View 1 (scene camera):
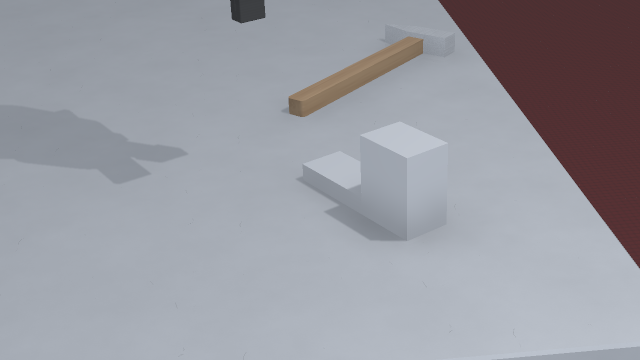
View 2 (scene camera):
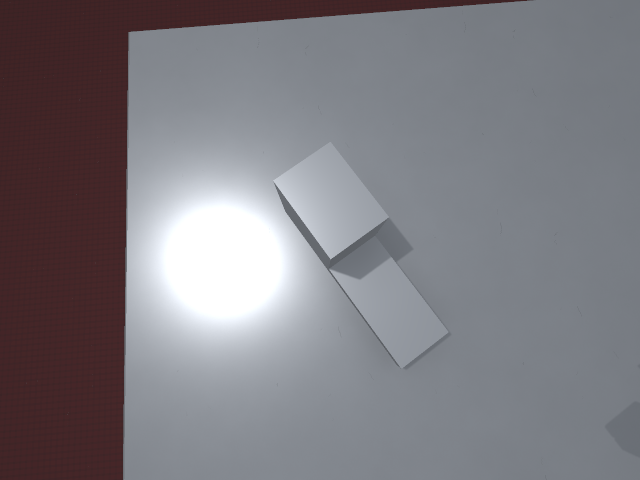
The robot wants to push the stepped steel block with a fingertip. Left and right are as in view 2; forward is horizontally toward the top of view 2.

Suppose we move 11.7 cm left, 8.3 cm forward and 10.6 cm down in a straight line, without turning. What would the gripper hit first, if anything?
The stepped steel block
